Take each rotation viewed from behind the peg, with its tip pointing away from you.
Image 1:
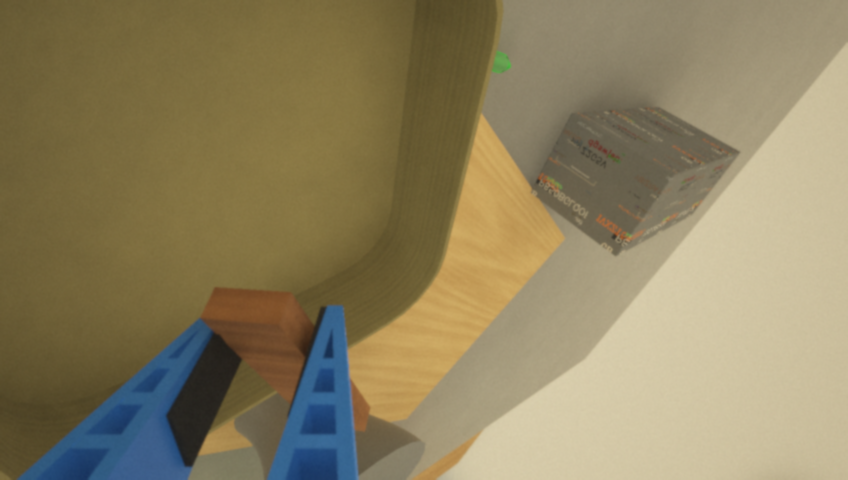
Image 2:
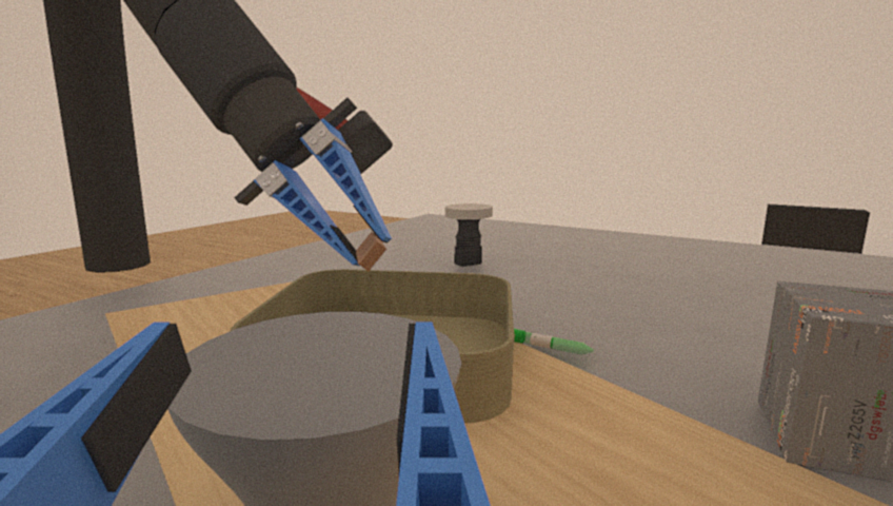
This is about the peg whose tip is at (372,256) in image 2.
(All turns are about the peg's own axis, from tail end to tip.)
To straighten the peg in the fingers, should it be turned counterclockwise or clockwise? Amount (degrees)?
Counterclockwise, 9°
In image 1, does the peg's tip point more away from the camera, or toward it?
Away
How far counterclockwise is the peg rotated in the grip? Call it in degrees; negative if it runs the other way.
-9
